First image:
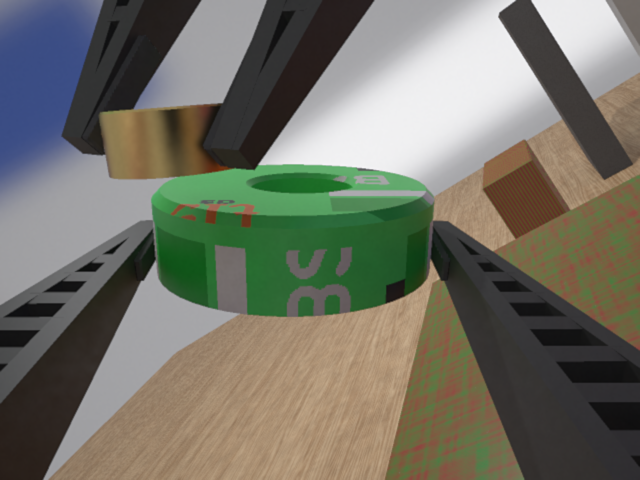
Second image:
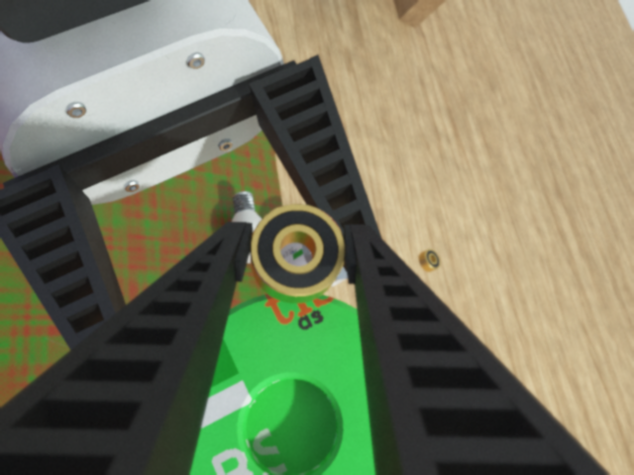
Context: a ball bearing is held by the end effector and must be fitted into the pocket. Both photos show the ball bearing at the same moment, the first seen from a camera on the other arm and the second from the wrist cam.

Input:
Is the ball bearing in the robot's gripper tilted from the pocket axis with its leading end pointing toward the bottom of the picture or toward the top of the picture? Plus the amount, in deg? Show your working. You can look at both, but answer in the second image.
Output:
Leading end at (295, 259)
10 mm back along its center line: (298, 246)
If it were straight, that would be at (294, 246)
The difference has a component of 0.2 px toward the top of the picture
At about 4.79 px/mm, that's 0.2 / 4.79 = 0.0 mm
Its rear end leans asin(0.0 / 10) = 0° that way
Answer: 0°
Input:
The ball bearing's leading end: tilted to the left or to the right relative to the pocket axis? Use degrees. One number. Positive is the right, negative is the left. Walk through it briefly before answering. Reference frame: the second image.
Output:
Leading end at (295, 259)
10 mm back along its center line: (298, 246)
If it were straight, that would be at (294, 246)
The difference has a component of 4.5 px to the right
At about 4.99 px/mm, that's 4.5 / 4.99 = 0.9 mm
Its rear end leans asin(0.9 / 10) = 5° that way, so its leading end points to the left
Answer: -5
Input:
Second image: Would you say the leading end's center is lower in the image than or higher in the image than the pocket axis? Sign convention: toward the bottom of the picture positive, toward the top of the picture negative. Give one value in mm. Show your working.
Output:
Leading end at (295, 259), pocket at (290, 427)
Gap along the axis ≈ 7.6 mm
Pushed straight in, it lands at (296, 267)
Its miss has a component of 159.5 px toward the top of the picture
Scale that way ≈ 4.57 px/mm
Offset = 159.5 / 4.57 = 34.9 mm
Answer: -34.9
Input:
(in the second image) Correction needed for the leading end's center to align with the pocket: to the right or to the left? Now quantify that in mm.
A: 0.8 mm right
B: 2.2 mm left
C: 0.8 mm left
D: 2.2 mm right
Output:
C
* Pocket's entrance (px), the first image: (302, 182)
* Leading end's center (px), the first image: (182, 168)
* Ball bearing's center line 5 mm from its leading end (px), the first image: (177, 132)
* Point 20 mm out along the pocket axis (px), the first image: (301, 78)
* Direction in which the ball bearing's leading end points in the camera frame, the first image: [0.08, 0.97, 0.25]
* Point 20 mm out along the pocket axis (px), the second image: (287, 432)
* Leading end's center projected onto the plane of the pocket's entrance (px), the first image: (185, 220)
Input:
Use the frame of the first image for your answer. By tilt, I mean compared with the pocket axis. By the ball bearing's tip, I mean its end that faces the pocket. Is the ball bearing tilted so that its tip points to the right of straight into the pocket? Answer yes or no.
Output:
yes
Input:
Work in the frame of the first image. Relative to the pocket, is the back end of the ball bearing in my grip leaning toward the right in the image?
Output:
No
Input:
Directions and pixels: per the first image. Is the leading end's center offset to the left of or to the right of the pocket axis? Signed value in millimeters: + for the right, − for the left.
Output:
-19.7
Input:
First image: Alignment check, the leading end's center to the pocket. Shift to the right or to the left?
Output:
Right
